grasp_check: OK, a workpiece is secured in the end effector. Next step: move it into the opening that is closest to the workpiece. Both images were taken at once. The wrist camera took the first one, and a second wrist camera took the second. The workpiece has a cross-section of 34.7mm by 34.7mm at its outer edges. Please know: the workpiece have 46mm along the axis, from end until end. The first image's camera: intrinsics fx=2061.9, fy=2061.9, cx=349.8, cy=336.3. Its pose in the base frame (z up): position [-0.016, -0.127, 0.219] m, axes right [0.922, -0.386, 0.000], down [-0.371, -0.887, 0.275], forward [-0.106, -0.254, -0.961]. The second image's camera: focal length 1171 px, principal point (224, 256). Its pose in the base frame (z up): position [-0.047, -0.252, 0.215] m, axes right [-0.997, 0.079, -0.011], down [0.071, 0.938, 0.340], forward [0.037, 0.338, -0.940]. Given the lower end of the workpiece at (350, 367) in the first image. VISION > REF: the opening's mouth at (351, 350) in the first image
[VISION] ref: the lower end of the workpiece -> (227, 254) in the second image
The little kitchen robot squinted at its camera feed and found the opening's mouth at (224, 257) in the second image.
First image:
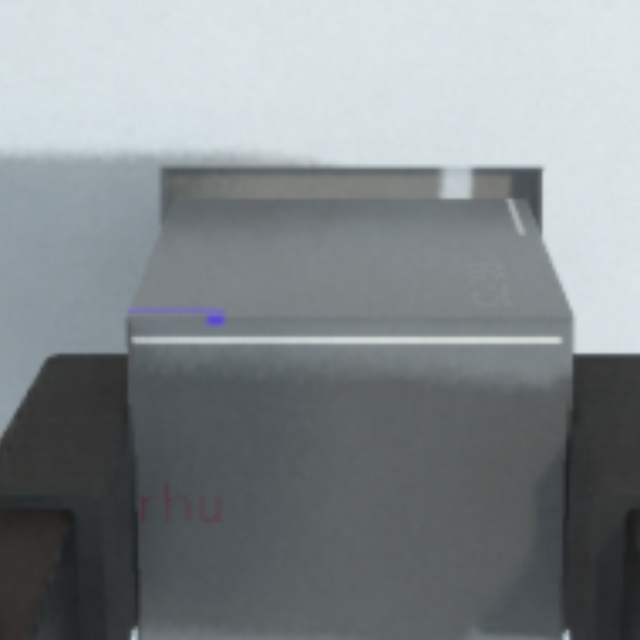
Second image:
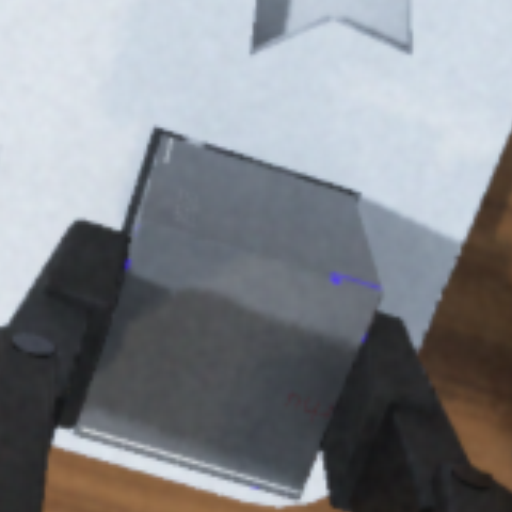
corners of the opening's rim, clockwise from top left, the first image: (159, 166), (543, 166), (533, 525), (168, 525)
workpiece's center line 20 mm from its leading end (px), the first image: (350, 428)
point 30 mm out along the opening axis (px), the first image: (351, 446)
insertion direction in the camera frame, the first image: [0.00, -0.27, 0.96]
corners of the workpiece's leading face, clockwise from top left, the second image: (164, 137), (350, 196), (286, 364), (108, 310)
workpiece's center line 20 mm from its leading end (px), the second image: (225, 297)
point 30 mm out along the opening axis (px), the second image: (222, 323)
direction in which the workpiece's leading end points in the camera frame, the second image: [0.01, -0.35, 0.94]
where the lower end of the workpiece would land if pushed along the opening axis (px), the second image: (227, 251)
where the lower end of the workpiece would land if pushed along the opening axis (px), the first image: (350, 362)
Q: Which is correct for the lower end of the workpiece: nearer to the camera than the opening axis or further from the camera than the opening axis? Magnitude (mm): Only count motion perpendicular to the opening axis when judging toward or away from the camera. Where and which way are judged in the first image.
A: 1 mm further
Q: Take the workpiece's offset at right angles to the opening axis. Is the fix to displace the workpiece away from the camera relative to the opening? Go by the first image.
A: No
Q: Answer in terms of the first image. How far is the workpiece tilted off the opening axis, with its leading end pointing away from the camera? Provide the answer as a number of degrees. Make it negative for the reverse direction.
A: 0
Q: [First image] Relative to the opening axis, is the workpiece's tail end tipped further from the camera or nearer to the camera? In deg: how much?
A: 0°
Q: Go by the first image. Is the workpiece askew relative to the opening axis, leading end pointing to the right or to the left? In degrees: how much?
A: 0°
